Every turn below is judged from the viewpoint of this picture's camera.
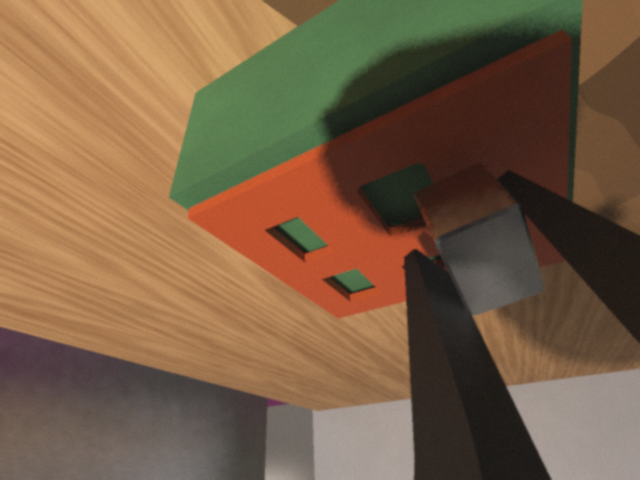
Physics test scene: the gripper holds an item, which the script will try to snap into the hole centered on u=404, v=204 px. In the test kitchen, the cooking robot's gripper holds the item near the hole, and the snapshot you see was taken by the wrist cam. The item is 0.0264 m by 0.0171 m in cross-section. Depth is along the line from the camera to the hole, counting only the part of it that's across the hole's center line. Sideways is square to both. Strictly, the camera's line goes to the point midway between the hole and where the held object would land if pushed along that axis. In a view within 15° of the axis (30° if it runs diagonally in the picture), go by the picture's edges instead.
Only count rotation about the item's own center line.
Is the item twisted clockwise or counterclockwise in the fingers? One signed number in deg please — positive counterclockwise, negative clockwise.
-21.6
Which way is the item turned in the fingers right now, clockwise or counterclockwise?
clockwise
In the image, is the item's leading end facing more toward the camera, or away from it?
away
